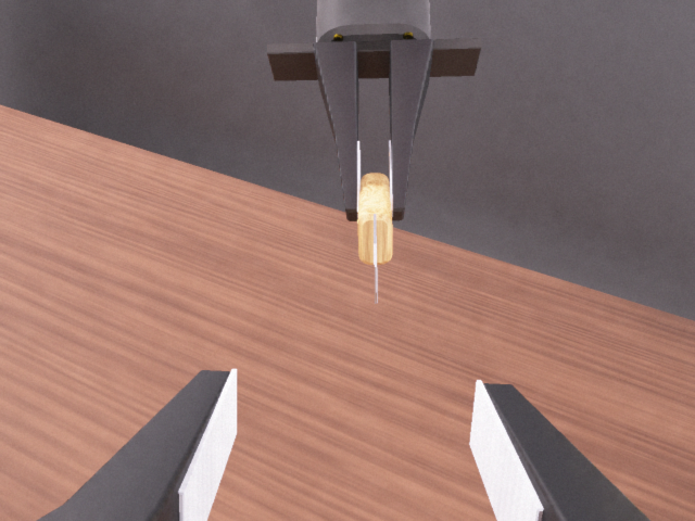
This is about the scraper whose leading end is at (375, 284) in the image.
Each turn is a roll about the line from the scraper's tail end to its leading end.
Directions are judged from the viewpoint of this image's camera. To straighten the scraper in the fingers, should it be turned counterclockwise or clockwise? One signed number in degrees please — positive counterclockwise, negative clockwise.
-0.3
